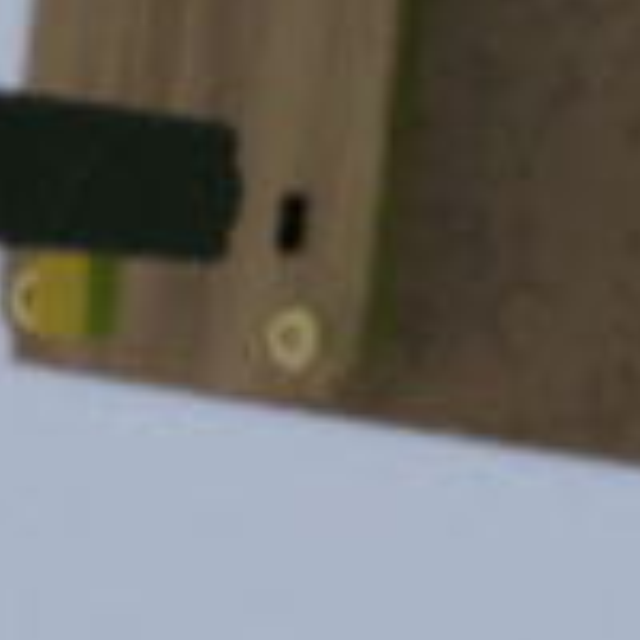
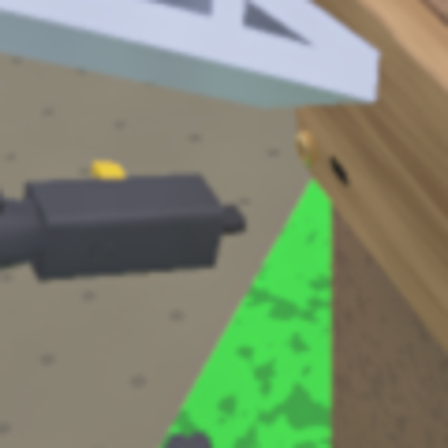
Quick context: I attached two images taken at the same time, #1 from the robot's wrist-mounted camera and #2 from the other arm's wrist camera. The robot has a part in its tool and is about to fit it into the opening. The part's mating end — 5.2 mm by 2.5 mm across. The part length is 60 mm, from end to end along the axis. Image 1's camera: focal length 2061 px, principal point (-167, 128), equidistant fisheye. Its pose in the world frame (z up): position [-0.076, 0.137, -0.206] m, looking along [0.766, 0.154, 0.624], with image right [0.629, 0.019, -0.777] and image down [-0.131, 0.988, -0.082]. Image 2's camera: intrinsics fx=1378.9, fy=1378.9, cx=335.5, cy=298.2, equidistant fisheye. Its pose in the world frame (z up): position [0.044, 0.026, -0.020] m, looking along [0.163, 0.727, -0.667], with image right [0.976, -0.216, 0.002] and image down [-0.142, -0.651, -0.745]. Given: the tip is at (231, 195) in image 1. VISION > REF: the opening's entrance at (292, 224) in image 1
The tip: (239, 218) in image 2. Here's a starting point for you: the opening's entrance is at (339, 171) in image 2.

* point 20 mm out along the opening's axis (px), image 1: (178, 209)
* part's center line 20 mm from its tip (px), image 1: (40, 174)
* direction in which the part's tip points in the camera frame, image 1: [0.80, 0.10, 0.60]
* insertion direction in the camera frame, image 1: [0.62, 0.09, 0.78]
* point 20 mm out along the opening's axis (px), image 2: (201, 210)
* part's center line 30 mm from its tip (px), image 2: (18, 231)
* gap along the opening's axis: 15 mm
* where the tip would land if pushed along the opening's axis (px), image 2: (344, 188)
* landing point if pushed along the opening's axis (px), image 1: (314, 208)
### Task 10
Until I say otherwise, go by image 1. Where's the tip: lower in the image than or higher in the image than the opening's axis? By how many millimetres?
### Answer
higher, 2 mm
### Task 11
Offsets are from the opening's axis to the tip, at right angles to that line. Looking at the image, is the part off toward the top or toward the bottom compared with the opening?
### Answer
It's off toward the top of the image.
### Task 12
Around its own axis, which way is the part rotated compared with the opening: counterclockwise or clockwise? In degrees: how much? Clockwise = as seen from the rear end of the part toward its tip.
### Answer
counterclockwise, 1.8 degrees
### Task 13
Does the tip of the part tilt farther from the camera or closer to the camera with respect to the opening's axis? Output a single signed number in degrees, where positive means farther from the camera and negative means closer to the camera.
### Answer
-14.8
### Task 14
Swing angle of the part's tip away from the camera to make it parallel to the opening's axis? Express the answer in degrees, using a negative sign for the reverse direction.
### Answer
+14.8
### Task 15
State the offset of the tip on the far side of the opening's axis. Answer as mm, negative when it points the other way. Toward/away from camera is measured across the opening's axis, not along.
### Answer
-2
